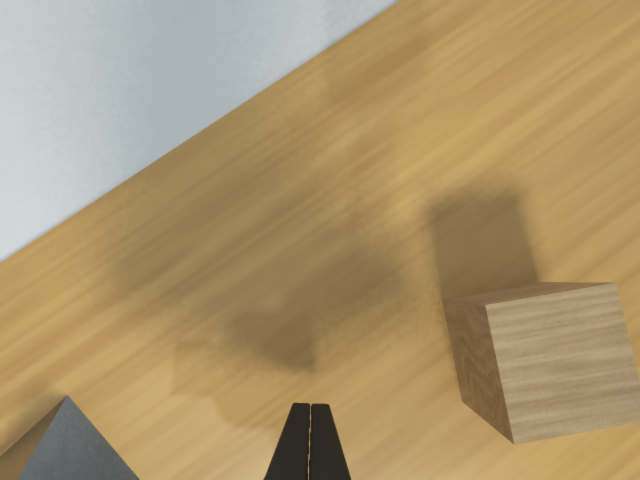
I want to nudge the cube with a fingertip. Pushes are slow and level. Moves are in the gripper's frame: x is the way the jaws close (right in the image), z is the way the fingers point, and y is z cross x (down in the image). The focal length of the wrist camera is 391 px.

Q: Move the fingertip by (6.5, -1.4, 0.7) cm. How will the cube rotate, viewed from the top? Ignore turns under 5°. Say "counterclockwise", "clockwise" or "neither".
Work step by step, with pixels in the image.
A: The push goes from (310, 412) to (526, 367).
In the image, it goes mostly right.
The center of mass is at (529, 349). Projected to the push's height, it's at (523, 348).
The push's line passes below the center of mass.
Pushing right, below the center of mass, turns it counterclockwise.
Answer: counterclockwise
